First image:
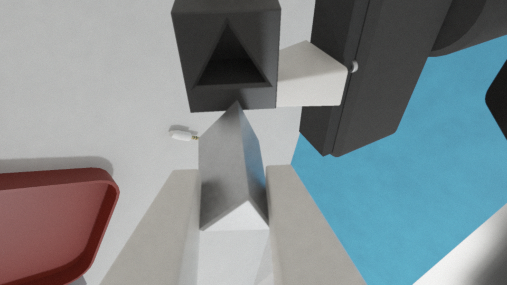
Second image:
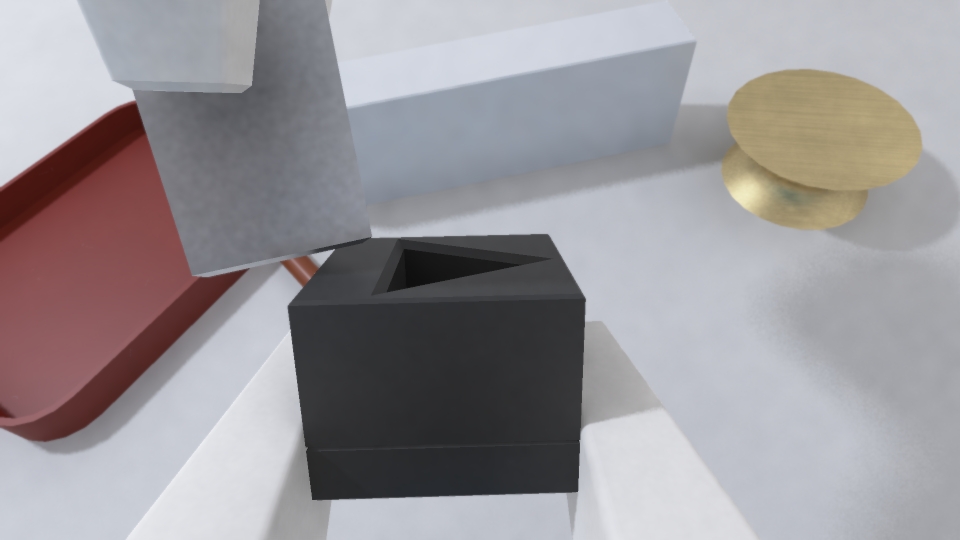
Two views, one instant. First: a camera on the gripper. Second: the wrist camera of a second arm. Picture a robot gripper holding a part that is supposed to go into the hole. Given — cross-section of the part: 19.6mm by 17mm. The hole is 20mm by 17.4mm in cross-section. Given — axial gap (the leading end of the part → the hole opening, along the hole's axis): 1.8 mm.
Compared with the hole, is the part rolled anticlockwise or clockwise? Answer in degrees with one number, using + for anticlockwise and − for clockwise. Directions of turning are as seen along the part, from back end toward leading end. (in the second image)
-11

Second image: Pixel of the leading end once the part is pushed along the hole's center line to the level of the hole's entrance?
(287, 262)

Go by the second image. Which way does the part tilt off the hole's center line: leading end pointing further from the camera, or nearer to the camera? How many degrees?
further, 1°

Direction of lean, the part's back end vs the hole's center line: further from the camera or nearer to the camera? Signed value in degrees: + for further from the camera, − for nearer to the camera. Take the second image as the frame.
-1

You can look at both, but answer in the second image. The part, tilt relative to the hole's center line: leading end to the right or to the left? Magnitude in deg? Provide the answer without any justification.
right, 7°

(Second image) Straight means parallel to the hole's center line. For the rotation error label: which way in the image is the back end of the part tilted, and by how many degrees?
Left, 7°

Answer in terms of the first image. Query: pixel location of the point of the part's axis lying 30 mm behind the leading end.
(240, 214)

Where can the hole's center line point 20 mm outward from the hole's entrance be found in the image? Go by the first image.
(231, 114)

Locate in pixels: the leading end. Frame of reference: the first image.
(231, 125)

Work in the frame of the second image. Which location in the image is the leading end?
(285, 248)

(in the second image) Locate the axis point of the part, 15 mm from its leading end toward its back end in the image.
(253, 123)

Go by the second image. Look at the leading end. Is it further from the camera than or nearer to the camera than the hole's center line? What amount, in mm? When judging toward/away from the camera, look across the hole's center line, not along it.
further, 4.6 mm

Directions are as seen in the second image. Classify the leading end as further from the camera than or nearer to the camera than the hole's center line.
further

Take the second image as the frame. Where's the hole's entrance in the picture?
(442, 261)

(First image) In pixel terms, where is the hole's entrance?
(230, 67)

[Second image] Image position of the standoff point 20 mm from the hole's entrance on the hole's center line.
(435, 88)

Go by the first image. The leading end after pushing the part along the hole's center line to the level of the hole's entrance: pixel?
(231, 122)

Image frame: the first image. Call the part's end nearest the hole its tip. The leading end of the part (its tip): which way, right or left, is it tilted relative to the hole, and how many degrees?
Left, 3°

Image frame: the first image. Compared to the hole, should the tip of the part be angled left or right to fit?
Right.
